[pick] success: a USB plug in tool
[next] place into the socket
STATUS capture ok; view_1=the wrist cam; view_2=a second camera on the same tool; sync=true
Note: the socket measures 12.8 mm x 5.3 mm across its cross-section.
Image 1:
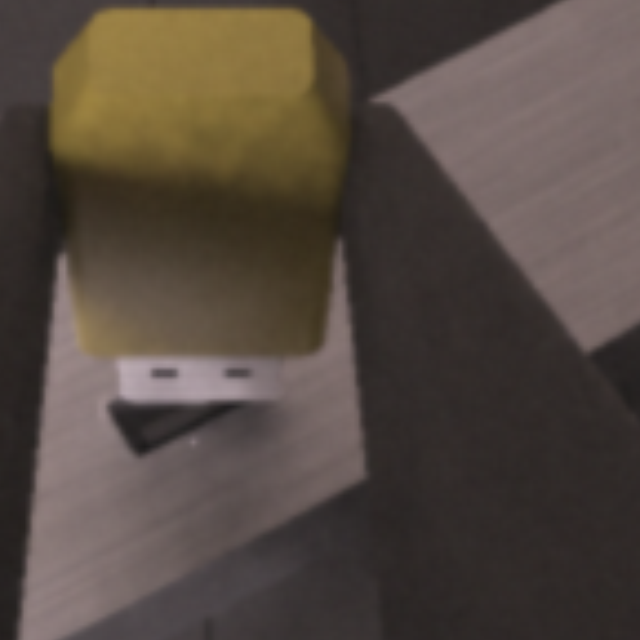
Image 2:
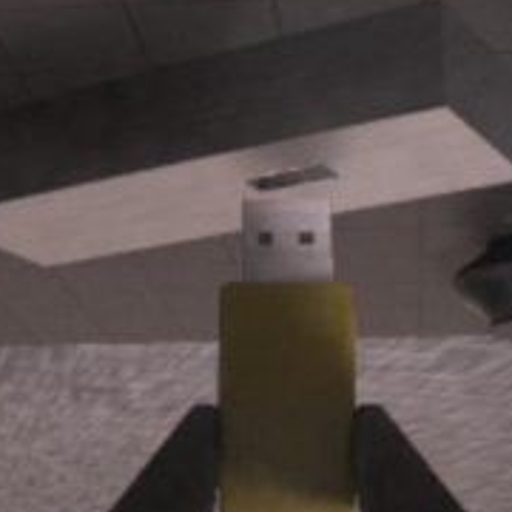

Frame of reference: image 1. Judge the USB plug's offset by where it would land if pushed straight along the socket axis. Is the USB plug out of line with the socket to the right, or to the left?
right

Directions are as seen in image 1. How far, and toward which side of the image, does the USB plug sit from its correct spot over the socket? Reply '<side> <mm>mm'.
right 1mm

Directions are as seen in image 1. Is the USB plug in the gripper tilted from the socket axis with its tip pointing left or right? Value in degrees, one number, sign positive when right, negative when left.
0

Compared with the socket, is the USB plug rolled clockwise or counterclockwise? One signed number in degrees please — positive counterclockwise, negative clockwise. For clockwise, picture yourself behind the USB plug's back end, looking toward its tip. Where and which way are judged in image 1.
-29

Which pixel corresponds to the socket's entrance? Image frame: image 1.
[192, 395]

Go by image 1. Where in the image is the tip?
[201, 375]

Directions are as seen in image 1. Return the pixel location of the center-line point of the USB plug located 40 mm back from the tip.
[200, 114]

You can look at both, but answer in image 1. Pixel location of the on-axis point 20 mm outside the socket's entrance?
[191, 285]

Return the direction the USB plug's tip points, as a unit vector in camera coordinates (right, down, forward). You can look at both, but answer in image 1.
[0.02, 0.59, 0.80]

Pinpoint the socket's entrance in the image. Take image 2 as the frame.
[291, 178]

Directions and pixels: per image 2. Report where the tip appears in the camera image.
[286, 203]

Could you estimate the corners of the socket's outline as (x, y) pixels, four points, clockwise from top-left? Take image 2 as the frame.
[240, 181], [323, 164], [341, 176], [260, 192]

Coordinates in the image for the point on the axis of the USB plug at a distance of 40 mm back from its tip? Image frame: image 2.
[287, 500]

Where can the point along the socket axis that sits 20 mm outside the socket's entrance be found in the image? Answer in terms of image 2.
[291, 321]

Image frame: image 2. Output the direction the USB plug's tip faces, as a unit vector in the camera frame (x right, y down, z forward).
[0.01, -0.96, 0.27]

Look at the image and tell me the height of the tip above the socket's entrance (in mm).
3 mm

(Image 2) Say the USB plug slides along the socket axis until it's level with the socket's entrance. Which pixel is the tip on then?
[286, 179]

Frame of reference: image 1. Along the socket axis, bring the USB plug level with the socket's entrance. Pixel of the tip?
[201, 392]
